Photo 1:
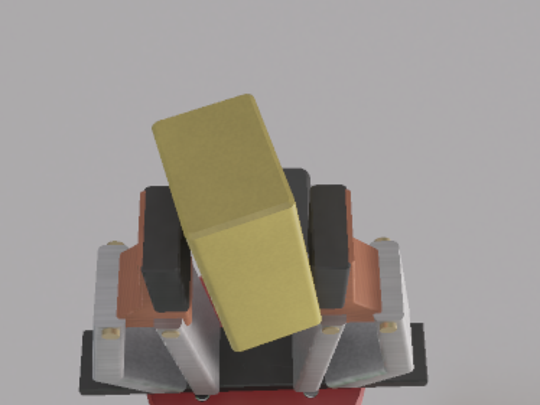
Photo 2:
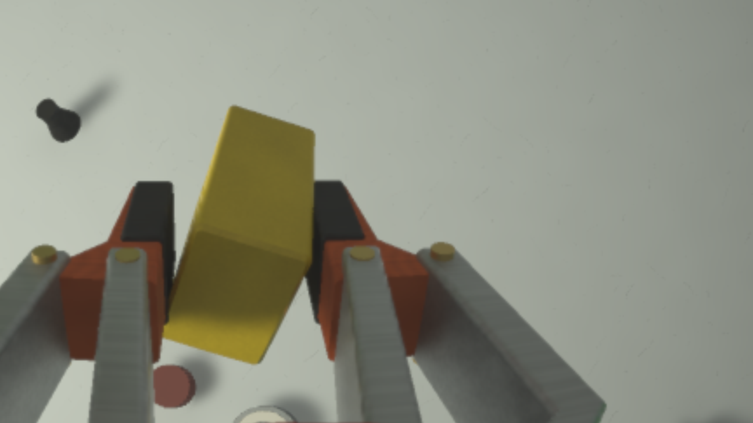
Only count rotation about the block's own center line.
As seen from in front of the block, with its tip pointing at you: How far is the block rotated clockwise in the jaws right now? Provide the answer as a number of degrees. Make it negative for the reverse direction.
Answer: -16
